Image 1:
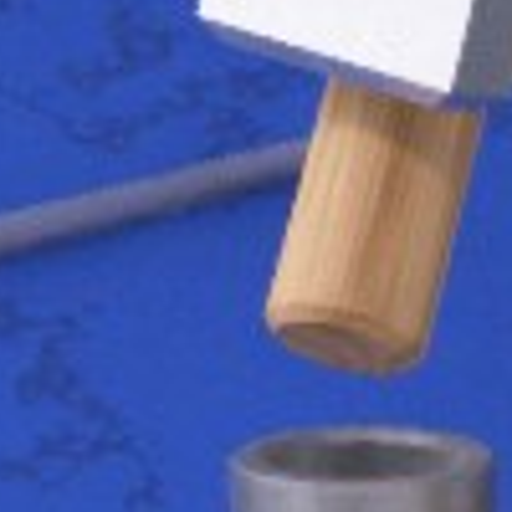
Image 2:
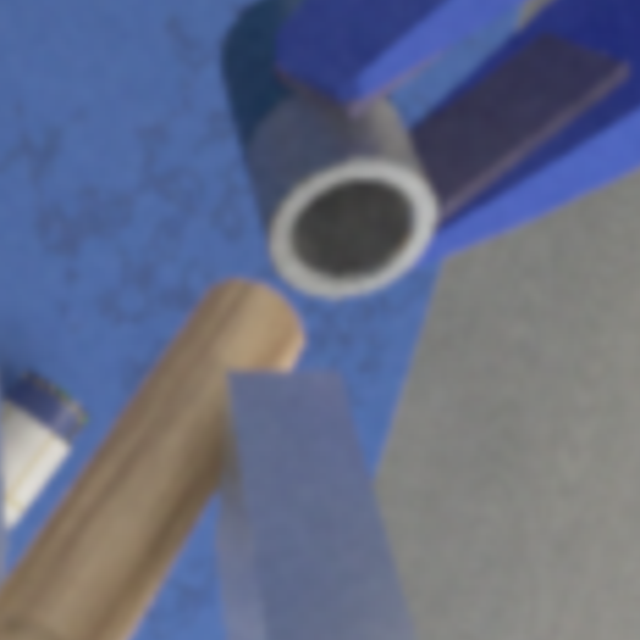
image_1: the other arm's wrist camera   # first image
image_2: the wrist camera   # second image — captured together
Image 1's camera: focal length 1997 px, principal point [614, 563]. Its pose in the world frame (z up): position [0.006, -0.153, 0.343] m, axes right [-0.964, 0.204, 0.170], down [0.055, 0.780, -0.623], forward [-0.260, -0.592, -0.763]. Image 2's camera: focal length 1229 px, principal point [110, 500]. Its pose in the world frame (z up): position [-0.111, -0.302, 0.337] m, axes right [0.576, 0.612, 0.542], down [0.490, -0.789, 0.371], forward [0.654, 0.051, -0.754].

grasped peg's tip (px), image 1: [341, 349]
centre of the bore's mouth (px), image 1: [363, 453]
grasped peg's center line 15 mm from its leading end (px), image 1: [385, 181]
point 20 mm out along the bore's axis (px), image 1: [359, 182]
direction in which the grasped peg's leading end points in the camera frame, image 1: [-0.21, 0.95, -0.24]
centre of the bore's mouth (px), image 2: [351, 233]
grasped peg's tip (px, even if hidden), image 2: [253, 320]
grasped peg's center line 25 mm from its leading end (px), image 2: [164, 457]
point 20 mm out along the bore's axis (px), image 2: [391, 349]
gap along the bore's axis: 5.3 mm
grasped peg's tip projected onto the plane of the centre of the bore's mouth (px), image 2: [246, 291]
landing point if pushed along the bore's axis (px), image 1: [343, 413]
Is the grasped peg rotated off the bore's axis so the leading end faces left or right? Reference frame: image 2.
right
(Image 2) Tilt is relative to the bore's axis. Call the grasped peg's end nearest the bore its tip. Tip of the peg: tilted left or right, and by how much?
Right by 30°
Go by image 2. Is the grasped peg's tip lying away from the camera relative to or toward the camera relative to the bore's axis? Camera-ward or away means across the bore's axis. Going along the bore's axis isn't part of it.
away
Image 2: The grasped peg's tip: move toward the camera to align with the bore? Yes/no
yes
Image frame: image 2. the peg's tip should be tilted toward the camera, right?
yes
